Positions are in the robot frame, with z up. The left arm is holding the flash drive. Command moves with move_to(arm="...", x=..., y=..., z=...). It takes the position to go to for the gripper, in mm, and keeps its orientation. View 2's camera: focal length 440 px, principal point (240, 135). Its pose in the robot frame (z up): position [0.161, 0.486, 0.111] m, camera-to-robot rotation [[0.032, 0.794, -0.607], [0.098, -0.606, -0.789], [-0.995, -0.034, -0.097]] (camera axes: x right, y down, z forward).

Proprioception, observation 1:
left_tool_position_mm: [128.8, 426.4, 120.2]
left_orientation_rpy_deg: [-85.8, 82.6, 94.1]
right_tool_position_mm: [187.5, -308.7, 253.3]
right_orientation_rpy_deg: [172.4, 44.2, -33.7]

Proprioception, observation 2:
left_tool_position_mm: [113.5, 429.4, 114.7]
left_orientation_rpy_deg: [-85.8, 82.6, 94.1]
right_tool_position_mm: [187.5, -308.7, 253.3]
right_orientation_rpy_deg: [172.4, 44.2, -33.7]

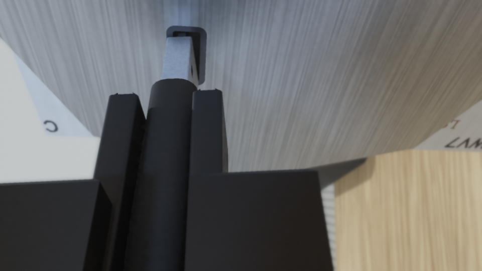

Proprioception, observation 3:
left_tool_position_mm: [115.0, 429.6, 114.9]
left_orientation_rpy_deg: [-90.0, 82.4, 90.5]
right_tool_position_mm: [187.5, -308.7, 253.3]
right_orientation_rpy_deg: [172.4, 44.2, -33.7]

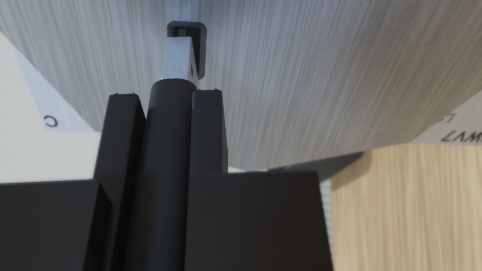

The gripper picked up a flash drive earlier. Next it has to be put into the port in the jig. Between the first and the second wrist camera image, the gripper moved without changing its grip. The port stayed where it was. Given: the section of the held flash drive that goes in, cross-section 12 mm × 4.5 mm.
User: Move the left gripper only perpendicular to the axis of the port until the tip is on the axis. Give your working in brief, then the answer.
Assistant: Now at [115.0, 429.6, 114.9]
Move by [0.0, 0.7, -0.6]
x: 115.0 + 0.0 = 115.0
y: 429.6 + 0.7 = 430.3
z: 114.9 - 0.6 = 114.3
Answer: move_to(arm="left", x=115.0, y=430.3, z=114.3)
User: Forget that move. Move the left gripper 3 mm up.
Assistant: move_to(arm="left", x=115.0, y=429.6, z=117.9)
